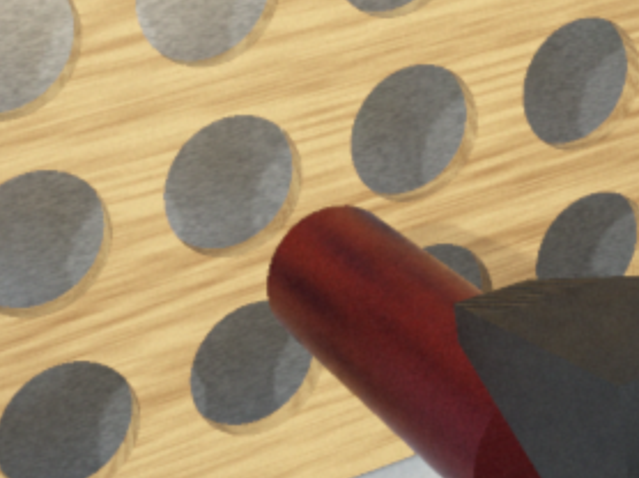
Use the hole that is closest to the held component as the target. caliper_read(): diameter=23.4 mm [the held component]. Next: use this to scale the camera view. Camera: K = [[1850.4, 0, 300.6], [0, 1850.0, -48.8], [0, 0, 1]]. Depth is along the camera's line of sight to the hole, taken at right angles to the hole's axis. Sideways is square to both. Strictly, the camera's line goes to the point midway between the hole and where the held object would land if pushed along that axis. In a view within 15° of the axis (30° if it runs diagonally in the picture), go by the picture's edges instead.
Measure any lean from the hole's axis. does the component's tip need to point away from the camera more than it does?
no
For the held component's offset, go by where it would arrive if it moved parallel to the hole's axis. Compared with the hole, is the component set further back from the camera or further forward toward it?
Further back
